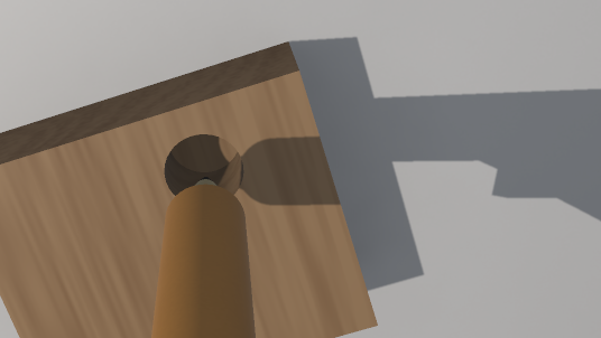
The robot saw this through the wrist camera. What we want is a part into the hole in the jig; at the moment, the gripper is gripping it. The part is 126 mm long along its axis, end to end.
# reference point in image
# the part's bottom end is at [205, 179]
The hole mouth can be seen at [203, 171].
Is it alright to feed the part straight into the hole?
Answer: Yes. It's lined up and straight, so push it straight in.
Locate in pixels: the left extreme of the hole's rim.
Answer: [164, 171]
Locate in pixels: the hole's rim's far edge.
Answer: [203, 207]
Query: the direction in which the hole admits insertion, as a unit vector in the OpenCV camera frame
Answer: [0.00, -0.32, 0.95]
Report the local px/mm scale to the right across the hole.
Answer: 4.2
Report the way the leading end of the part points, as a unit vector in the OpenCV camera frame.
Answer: [0.01, -0.31, 0.95]
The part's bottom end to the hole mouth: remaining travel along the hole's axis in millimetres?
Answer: 3.8 mm
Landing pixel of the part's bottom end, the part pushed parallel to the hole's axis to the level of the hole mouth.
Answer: [205, 173]
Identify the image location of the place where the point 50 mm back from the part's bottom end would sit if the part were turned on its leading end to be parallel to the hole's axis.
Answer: [206, 288]
